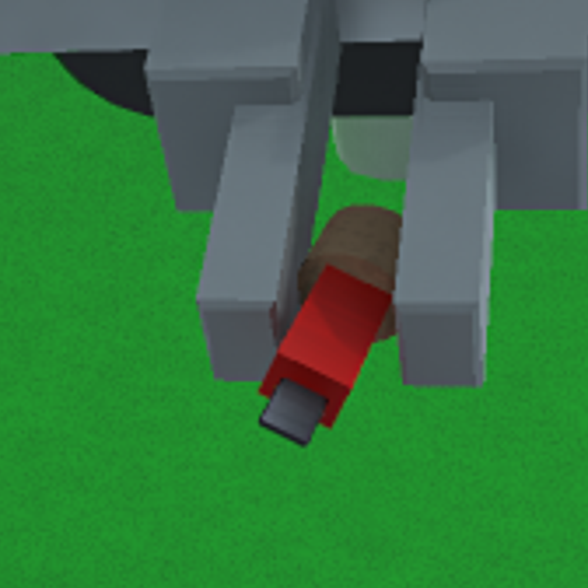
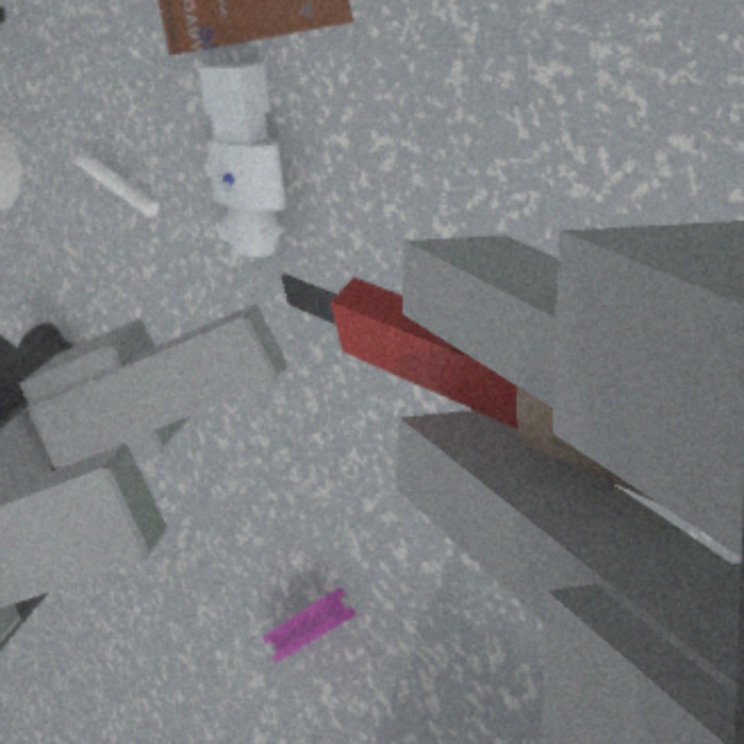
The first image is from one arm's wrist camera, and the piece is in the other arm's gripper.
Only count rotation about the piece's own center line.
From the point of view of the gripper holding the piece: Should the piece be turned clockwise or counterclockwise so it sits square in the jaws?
clockwise
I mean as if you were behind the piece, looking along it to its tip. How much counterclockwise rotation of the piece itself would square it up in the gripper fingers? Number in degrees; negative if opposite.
-26
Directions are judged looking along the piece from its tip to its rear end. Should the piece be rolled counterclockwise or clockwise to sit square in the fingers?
counterclockwise
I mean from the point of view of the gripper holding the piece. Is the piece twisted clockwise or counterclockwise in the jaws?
counterclockwise
